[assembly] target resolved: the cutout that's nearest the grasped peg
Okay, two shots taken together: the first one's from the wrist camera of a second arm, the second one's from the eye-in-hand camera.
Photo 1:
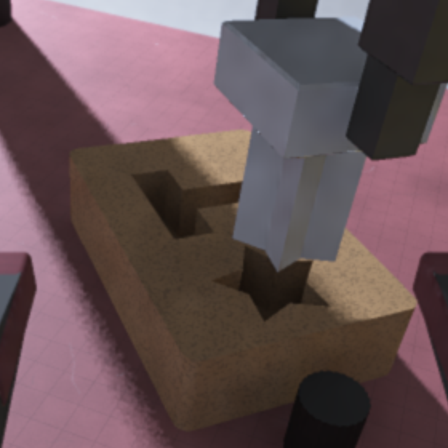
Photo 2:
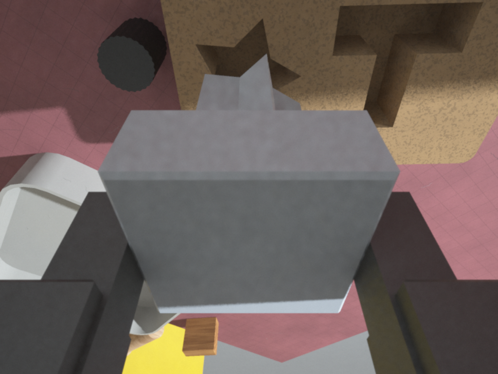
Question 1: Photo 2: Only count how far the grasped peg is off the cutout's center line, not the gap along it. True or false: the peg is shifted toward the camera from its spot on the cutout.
False

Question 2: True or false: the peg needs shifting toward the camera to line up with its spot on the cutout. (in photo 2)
True

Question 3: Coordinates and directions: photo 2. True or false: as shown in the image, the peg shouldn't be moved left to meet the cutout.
False
